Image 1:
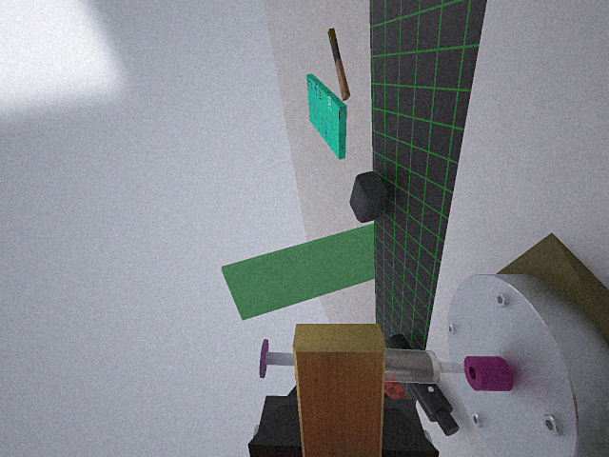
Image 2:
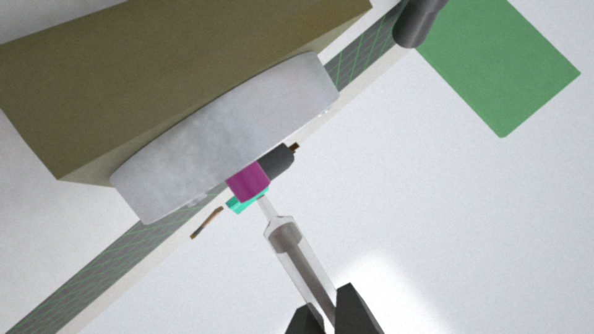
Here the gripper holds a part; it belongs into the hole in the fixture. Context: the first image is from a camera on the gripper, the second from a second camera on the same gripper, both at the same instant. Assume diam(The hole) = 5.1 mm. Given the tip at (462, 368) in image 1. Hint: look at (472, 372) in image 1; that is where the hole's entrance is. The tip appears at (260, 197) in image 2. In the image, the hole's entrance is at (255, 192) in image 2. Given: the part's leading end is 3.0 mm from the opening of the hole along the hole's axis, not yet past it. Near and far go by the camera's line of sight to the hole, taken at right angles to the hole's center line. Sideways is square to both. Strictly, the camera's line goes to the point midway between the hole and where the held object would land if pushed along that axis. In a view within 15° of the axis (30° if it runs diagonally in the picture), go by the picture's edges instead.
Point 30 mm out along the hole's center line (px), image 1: (403, 372)
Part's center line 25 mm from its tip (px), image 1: (406, 365)
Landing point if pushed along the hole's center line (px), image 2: (255, 190)
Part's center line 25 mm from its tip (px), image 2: (292, 250)
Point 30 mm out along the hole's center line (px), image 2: (298, 255)
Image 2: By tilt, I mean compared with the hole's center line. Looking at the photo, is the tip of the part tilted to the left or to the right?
To the right.
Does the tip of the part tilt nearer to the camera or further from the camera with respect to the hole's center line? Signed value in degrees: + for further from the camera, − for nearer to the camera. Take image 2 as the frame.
-1.2
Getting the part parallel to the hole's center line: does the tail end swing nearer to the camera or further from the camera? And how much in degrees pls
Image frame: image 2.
1.2 degrees nearer
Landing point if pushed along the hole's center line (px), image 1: (469, 368)
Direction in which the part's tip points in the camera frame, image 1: [1.00, 0.05, -0.01]
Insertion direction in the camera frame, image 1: [1.00, -0.01, -0.03]
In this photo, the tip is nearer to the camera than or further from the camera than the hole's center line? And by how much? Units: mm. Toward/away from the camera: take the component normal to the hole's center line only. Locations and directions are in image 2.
2.0 mm further
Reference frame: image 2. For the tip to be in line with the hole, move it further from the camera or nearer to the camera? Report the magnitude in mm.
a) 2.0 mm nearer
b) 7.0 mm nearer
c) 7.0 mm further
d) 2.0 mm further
a
